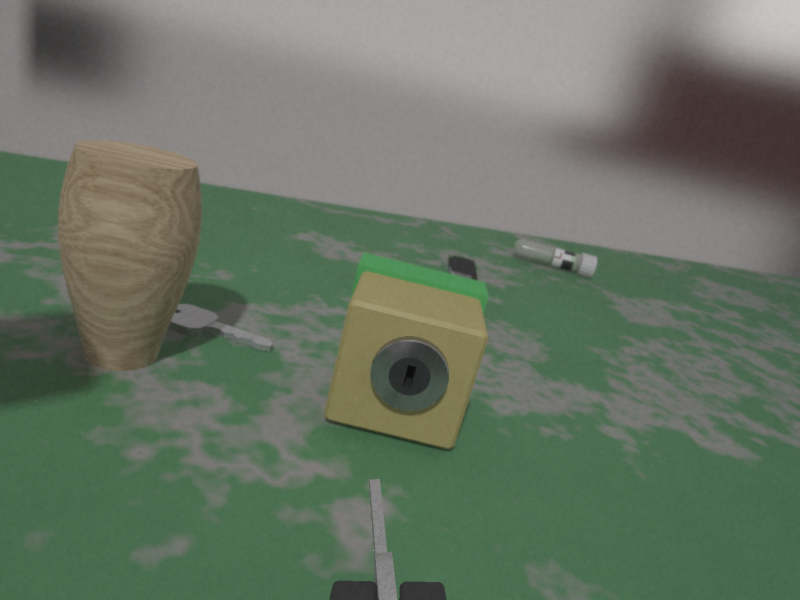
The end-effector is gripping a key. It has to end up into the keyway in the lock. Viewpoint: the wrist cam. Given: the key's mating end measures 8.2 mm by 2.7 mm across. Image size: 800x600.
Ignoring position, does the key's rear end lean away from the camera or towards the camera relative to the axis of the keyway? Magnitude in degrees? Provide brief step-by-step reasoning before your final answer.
If it were straight, the key would be seen about 37° from end-on
It's seen about 43° from end-on
Its rear end leans 43 - 37 = 6° away from the camera, so its tip points towards the camera
=> 6 deg away
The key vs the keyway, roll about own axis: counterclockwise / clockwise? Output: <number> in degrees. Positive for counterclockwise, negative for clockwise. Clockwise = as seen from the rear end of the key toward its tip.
+13
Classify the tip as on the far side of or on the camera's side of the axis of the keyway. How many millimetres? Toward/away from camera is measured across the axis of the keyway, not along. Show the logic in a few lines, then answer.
Tip at (374, 483), keyway at (409, 376)
Gap along the axis ≈ 42.0 mm
Pushed straight in, it lands at (386, 408)
Its miss has a component of 34.2 px away from the camera
Scale that way ≈ 2.61 px/mm
Offset = 34.2 / 2.61 = 13.1 mm
=> 13.1 mm to the far side
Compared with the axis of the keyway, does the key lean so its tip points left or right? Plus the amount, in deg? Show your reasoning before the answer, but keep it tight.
Tip at (374, 483)
30 mm back along its center line: (382, 573)
If it were straight, that would be at (361, 563)
The difference has a component of 22.1 px right
At about 4.31 px/mm, that's 22.1 / 4.31 = 5.1 mm
Its rear end leans asin(5.1 / 30) = 10° that way, so its tip points left
=> 10 deg left
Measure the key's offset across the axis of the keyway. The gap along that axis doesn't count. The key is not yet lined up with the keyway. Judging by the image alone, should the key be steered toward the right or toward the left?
Toward the right
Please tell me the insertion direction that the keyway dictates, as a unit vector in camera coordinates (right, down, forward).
[0.06, -0.33, 0.94]
